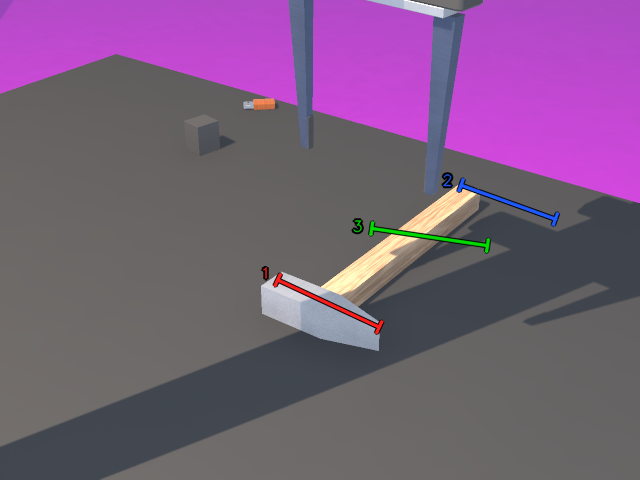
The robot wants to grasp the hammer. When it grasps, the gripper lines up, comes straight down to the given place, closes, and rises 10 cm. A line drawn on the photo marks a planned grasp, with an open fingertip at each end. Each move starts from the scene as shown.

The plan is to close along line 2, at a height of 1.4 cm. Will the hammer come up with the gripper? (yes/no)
no

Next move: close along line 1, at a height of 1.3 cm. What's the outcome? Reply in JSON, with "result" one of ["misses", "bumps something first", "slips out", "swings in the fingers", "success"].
{"result": "success"}
